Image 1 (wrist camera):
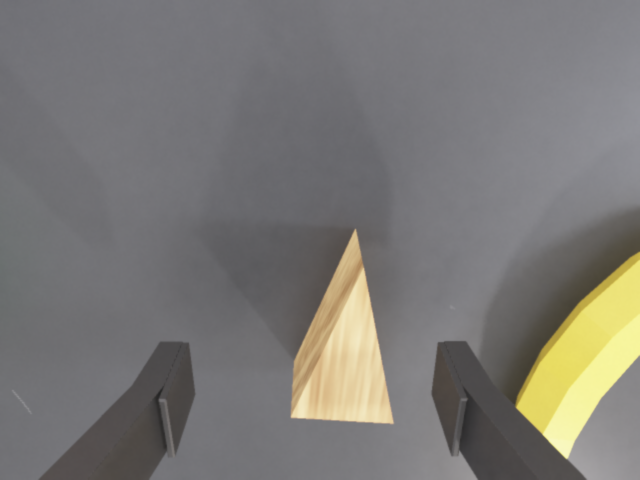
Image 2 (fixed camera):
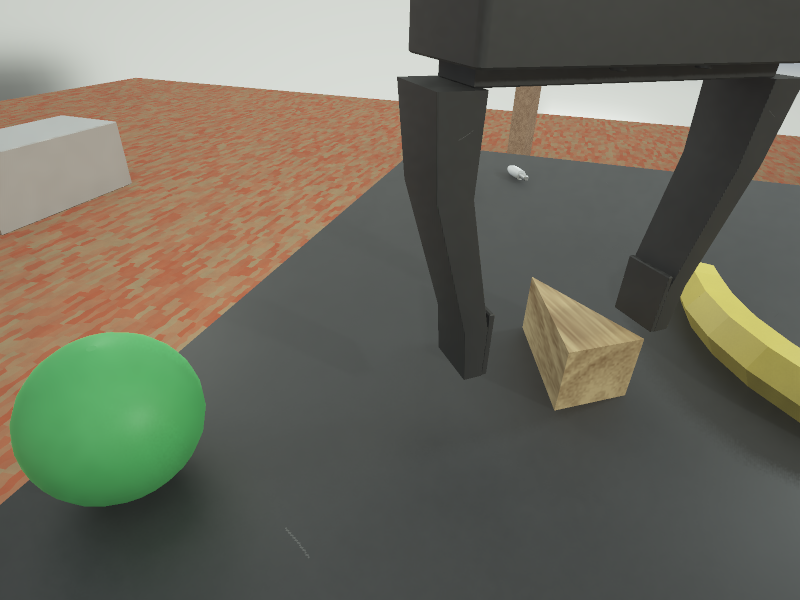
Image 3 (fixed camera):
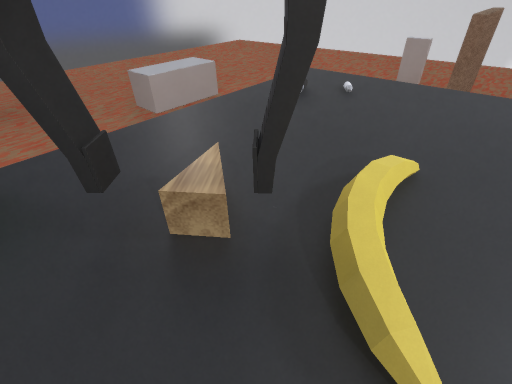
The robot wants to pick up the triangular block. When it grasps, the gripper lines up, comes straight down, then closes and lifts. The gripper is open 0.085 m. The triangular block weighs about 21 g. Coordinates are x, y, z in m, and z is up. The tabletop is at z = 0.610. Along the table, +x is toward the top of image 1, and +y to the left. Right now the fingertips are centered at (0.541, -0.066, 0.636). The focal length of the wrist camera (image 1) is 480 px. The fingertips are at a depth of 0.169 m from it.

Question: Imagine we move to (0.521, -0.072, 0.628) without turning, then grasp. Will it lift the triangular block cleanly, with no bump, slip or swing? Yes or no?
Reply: Yes

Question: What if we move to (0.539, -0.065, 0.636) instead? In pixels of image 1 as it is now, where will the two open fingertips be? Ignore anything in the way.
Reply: (188, 373) and (429, 373)
